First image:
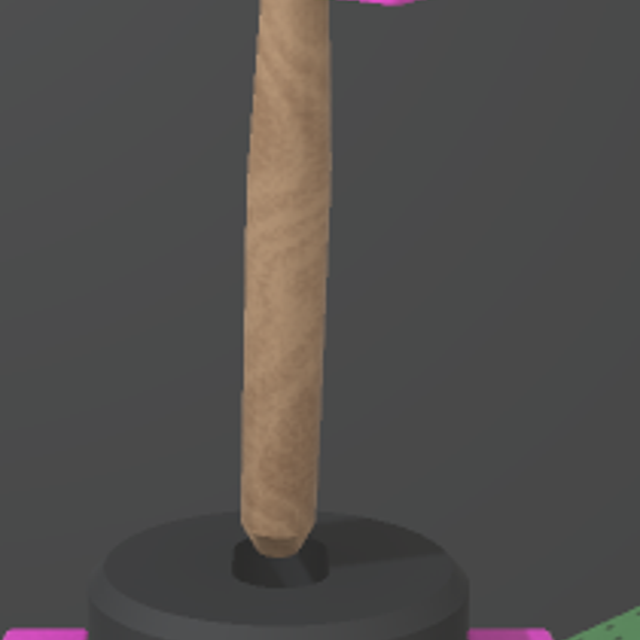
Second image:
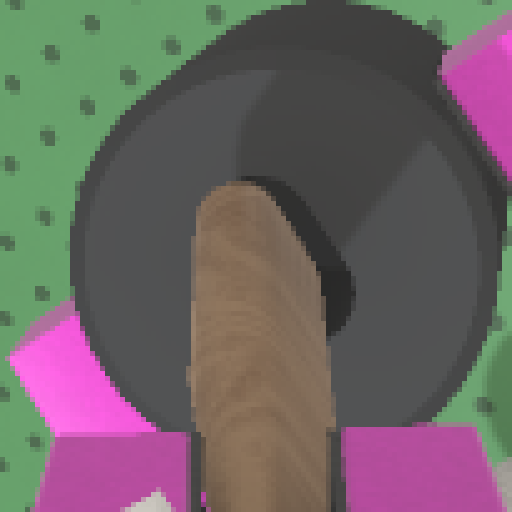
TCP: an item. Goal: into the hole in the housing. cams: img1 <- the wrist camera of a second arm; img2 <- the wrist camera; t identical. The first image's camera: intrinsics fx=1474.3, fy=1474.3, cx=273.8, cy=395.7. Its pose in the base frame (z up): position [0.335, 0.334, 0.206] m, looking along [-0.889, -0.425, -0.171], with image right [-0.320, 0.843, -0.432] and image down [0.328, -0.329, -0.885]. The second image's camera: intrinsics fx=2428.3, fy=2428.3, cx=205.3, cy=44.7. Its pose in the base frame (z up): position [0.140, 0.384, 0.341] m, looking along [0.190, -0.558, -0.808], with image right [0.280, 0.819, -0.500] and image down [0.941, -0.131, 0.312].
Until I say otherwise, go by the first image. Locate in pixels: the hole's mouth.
[280, 559]
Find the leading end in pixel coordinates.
[278, 536]
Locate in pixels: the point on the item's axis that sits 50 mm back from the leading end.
[293, 65]
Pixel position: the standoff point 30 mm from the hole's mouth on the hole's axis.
[280, 275]
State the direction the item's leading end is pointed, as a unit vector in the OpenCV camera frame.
[-0.03, 0.91, 0.41]
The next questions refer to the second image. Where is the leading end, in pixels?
[257, 239]
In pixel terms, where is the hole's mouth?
[279, 261]
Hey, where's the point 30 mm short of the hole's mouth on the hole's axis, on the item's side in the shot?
[235, 337]
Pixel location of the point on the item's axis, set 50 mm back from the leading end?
[266, 479]
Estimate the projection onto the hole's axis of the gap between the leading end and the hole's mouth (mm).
2 mm
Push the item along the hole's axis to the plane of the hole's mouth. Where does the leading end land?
[260, 235]
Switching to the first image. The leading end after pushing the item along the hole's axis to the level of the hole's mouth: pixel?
[278, 550]
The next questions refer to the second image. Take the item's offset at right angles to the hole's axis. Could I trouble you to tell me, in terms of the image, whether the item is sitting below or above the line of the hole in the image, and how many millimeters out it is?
Above, 2 mm
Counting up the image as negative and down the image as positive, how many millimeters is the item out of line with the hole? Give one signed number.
-2 mm
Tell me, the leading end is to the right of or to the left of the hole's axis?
Left
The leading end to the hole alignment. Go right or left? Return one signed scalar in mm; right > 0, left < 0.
2
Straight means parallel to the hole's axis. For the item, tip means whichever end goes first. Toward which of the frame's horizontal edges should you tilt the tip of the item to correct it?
Toward the bottom edge
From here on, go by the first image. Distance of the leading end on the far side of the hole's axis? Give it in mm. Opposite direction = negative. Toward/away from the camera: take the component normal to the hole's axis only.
3
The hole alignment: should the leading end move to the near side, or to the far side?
Near side
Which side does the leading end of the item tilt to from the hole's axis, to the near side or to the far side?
Far side
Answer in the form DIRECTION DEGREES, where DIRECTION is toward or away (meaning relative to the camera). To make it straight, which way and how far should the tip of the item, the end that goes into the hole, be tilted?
toward 11.6
